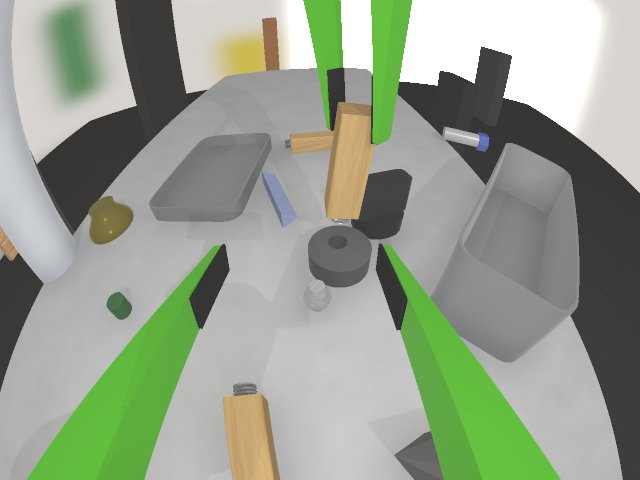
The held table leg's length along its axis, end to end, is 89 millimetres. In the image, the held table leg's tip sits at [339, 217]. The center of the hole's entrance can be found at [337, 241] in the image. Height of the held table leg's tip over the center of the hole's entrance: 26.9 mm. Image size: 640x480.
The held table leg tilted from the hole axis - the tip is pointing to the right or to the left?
Left
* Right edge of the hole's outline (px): [347, 242]
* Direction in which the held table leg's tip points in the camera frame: [-0.09, 0.69, 0.72]
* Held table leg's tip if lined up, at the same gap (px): [338, 217]
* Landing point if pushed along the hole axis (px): [338, 241]
